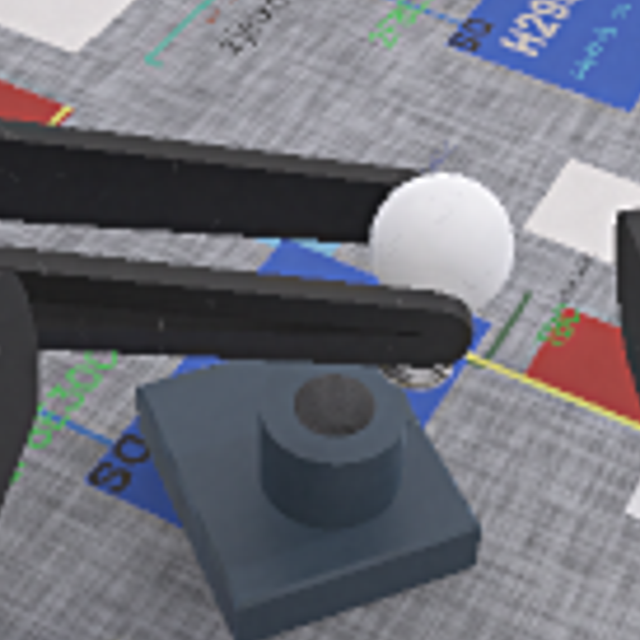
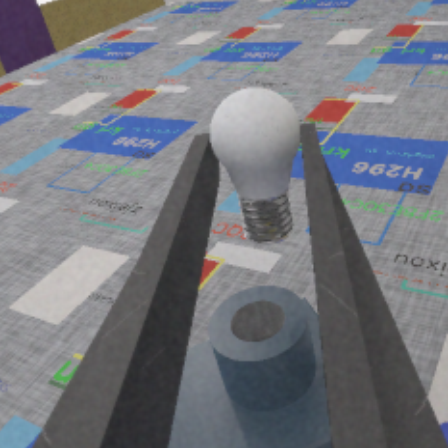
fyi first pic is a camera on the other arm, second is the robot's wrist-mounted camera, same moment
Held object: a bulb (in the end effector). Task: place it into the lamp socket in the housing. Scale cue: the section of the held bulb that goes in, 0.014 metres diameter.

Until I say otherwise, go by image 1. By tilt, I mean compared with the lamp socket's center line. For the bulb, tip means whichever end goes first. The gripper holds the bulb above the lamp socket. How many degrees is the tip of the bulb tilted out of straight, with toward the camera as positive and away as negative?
-2.6°

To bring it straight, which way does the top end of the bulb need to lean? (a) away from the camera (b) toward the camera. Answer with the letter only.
a

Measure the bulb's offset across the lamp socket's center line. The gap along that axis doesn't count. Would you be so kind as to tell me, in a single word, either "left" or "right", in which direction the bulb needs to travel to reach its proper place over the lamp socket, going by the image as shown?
left

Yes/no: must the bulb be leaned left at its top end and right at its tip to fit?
yes

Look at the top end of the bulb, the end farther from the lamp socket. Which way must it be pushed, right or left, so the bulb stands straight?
Left

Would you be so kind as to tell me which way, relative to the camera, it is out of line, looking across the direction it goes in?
Toward the camera

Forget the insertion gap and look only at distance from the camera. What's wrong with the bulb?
Too close to the camera.
